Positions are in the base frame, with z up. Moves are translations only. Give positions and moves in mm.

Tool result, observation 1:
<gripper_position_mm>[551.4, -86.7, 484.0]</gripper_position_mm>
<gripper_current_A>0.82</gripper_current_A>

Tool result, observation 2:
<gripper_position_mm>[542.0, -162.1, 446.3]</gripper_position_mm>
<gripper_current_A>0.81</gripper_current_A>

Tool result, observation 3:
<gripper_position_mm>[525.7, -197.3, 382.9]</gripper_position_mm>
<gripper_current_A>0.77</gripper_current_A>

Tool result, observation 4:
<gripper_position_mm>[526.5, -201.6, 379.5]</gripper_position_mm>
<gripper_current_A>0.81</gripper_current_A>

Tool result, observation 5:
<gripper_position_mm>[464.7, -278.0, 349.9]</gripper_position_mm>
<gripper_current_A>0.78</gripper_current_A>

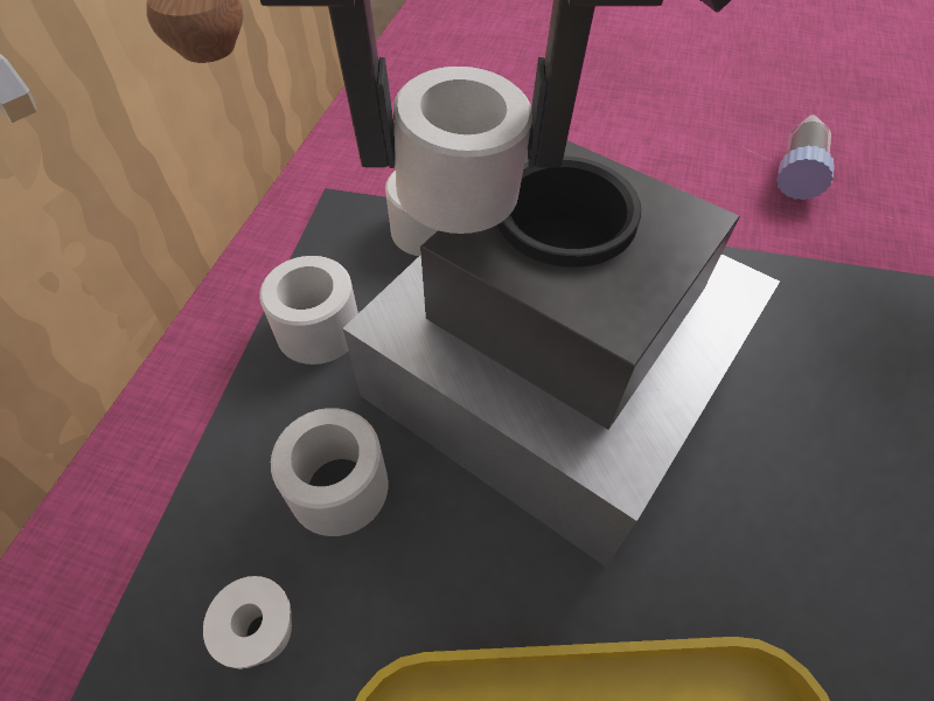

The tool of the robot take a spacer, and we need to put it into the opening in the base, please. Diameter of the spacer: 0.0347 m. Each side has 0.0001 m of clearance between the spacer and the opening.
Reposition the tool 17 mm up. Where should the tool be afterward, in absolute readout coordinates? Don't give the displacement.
[464.7, -278.0, 366.9]
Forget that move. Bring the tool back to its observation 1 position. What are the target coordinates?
[551.4, -86.7, 484.0]
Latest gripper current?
0.78 A
